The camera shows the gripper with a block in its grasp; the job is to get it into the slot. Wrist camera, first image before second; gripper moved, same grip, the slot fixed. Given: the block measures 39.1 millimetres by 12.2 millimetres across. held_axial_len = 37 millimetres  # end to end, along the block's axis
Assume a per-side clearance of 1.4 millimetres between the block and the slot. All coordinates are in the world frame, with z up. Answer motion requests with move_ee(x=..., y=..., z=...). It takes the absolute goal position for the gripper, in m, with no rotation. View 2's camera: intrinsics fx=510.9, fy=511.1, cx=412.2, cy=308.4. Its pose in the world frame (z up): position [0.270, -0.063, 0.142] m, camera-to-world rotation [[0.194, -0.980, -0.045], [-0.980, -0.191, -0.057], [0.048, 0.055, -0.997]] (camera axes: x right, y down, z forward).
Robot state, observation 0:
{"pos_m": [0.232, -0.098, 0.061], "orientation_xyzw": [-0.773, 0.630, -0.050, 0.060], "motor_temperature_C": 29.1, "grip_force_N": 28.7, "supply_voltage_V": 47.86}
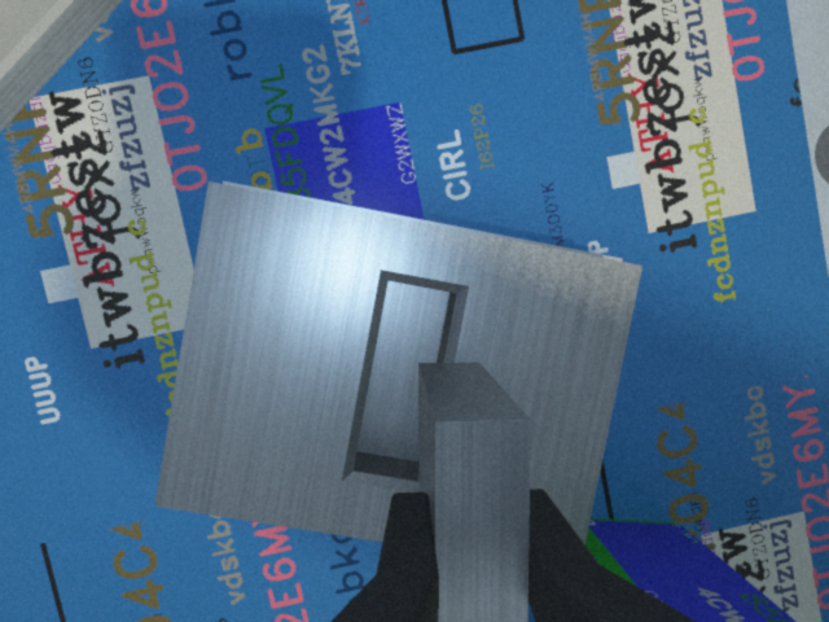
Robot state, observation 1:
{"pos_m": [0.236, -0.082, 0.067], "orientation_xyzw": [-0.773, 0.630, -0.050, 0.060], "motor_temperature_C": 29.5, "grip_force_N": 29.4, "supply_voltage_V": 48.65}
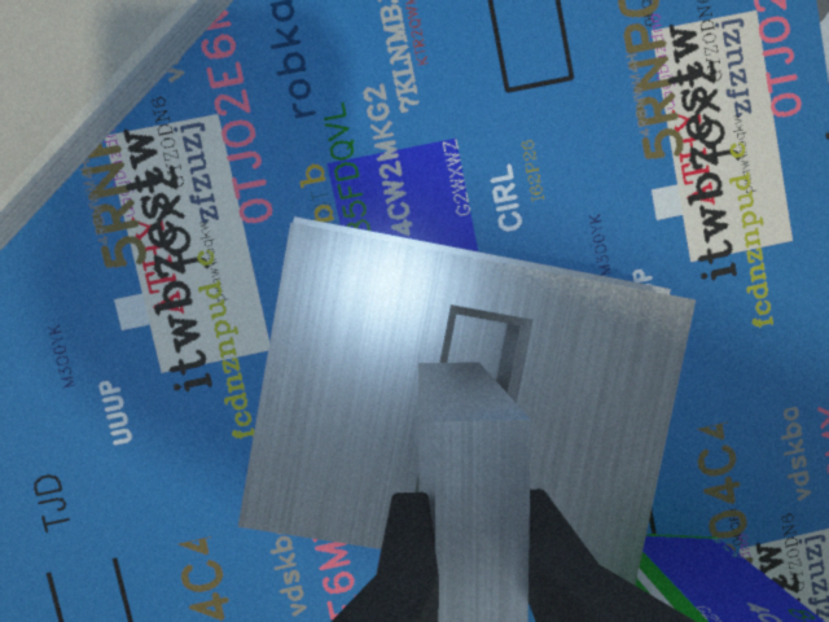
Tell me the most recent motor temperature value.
29.5 C
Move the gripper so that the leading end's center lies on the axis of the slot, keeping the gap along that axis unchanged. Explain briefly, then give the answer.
Now at [0.236, -0.082, 0.067]
Move by [0.007, -0.005, 0.000]
x: 0.236 + 0.007 = 0.243
y: -0.082 - 0.005 = -0.087
z: 0.067 + 0.000 = 0.067
Answer: move_ee(x=0.243, y=-0.087, z=0.067)
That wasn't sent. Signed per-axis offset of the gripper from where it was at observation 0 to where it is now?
[0.004, 0.016, 0.006]
